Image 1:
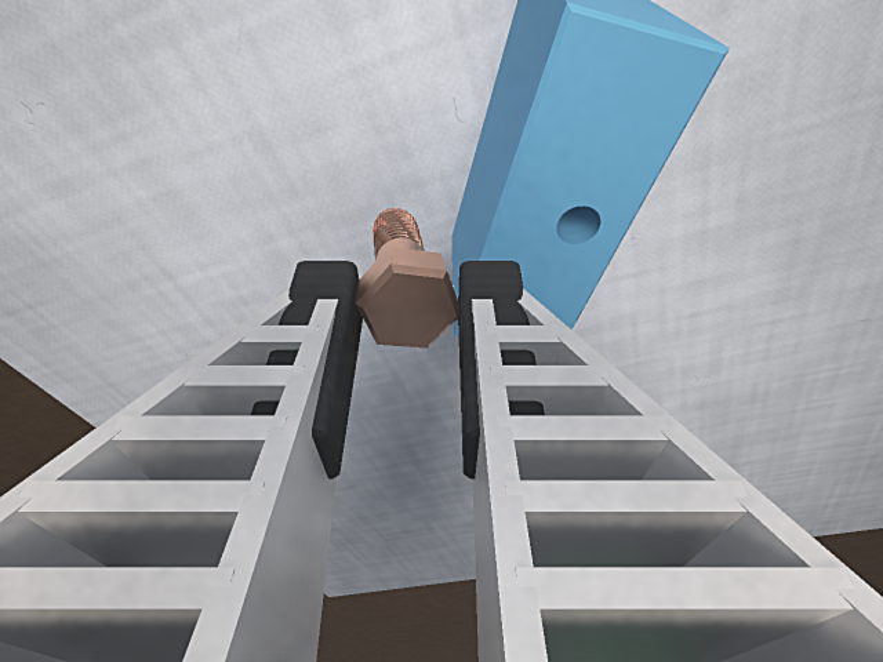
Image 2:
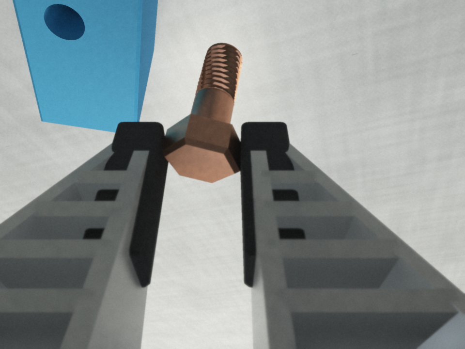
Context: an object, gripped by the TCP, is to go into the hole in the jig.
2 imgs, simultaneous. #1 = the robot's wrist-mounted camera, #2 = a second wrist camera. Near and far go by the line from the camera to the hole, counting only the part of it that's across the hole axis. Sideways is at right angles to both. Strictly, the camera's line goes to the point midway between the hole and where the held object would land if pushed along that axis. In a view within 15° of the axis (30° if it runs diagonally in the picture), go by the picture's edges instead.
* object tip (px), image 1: (395, 228)
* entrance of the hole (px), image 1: (578, 225)
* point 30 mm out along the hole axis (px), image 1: (620, 333)
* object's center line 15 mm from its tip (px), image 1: (402, 268)
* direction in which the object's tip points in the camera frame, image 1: [-0.15, -0.57, 0.81]
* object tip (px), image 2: (224, 56)
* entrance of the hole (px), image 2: (64, 22)
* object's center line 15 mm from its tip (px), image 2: (212, 111)
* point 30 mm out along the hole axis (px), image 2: (15, 121)
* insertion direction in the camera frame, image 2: [0.00, -0.79, 0.61]
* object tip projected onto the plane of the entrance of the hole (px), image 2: (224, 37)
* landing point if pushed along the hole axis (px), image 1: (397, 208)
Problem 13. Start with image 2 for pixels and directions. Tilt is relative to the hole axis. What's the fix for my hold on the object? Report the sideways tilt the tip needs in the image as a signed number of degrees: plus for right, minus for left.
-5.4°
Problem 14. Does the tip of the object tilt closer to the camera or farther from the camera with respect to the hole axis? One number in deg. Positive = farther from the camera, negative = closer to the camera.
-10.4
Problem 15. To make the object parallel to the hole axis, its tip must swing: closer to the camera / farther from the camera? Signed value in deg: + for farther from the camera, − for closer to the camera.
10.4
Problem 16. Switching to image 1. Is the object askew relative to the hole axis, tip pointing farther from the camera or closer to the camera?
farther
